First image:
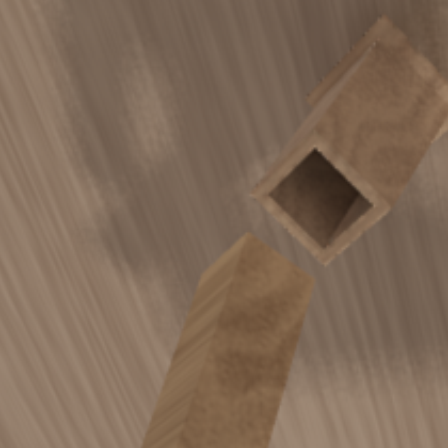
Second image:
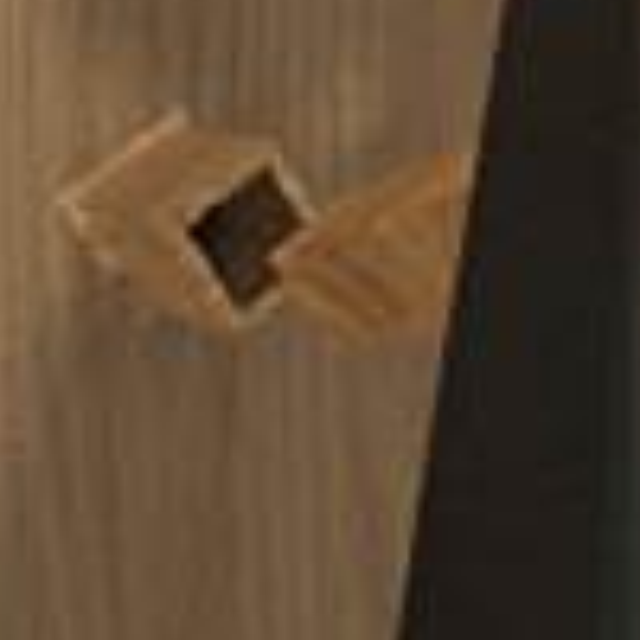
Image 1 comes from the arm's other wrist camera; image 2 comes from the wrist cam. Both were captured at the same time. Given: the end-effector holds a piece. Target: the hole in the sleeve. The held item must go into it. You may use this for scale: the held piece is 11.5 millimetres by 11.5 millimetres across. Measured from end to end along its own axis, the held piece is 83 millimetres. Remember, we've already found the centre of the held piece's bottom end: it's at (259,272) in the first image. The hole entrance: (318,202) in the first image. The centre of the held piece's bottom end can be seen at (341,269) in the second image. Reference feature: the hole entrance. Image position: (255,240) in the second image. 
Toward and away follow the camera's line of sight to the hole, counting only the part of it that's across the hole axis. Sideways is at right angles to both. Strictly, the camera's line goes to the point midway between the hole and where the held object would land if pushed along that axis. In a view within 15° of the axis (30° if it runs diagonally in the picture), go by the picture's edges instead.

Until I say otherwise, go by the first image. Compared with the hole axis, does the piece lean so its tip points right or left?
left
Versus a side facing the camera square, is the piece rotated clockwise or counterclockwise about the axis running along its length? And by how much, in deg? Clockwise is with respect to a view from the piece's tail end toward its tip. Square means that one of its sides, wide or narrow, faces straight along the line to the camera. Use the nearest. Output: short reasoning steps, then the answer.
Across its tip, its midline runs from (230,252) to (287,292)
Square to the camera, that would run from (224,261) to (293,283)
So it's rolled about 23° clockwise
Final answer: 23° clockwise
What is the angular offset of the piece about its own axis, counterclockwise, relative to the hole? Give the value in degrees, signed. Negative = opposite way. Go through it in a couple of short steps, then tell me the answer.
Across its tip, its midline runs from (230,252) to (287,292)
Matched to the hole, that would run from (229,252) to (287,291)
So it's rolled about 1° clockwise
Final answer: -1
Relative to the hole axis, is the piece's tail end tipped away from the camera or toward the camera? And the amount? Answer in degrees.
4° away
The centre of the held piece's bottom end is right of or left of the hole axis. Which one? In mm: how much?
1.3 mm left
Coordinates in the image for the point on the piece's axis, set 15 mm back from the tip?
(232,355)
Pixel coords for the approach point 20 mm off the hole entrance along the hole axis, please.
(266,278)
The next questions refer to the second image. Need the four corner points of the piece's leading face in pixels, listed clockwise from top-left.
(275,258), (349,200), (406,279), (334,338)
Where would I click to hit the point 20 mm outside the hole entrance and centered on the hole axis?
(333,261)
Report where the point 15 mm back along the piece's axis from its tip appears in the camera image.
(396,254)
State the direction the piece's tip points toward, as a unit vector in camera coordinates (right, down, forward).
[-0.48, 0.09, 0.87]
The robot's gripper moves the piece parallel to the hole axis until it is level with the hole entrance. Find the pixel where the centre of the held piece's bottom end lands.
(263,248)
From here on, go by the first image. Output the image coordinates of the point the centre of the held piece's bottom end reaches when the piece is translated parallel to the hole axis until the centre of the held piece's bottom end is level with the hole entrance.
(311,197)
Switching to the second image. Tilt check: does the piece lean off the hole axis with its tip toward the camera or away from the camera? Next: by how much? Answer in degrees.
9° away
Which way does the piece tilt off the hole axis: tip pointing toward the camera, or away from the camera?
away
